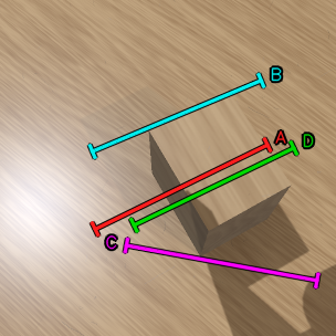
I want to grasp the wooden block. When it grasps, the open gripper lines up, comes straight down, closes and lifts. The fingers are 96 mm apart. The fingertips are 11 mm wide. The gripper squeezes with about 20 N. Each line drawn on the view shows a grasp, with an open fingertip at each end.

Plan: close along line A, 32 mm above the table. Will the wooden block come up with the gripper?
Yes
